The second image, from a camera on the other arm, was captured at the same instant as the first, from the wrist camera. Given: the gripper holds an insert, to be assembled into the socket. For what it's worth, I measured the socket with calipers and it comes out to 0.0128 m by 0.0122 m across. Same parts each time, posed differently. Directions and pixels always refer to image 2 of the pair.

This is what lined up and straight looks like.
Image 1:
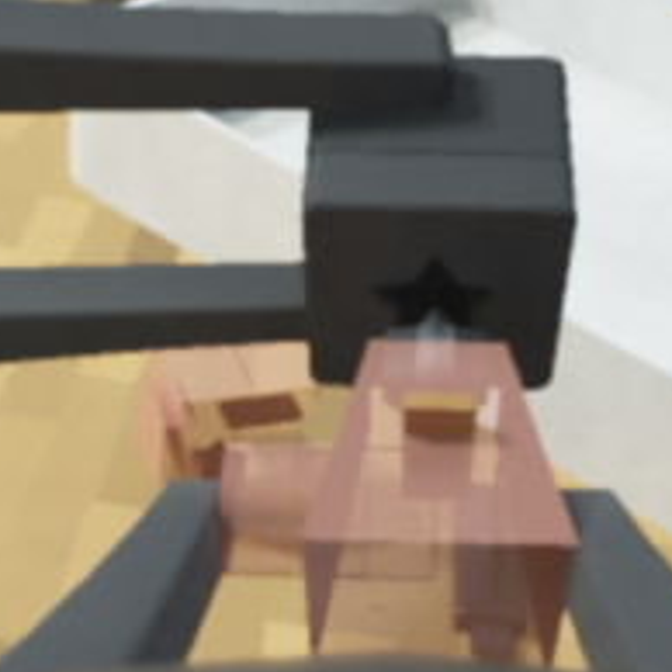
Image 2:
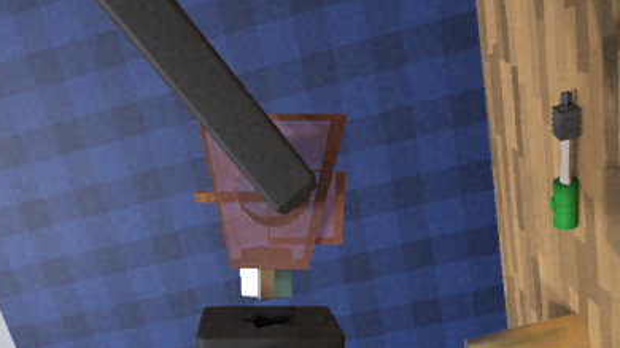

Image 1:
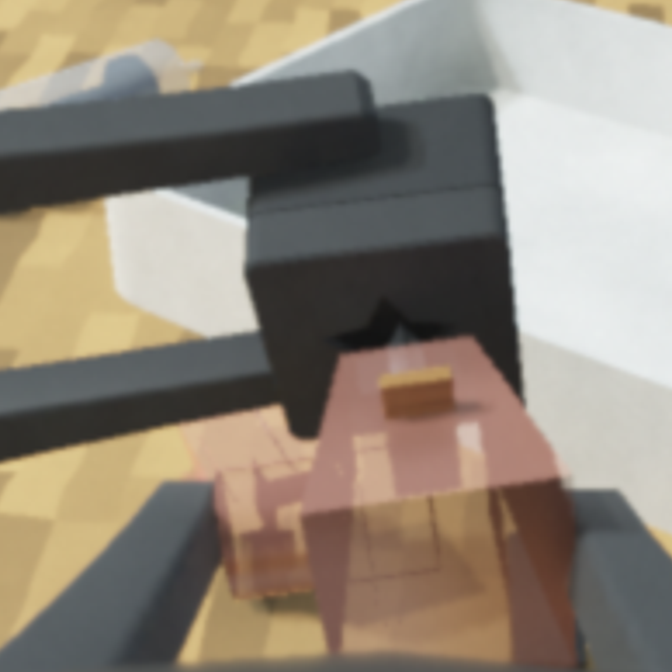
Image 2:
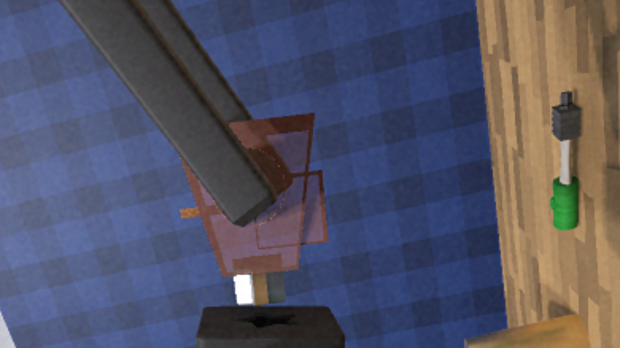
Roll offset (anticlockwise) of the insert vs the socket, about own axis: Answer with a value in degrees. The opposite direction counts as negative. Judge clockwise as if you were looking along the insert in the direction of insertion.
-3
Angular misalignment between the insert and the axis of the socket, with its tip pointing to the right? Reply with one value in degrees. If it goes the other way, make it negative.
+6
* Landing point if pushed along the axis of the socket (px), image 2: (264, 318)
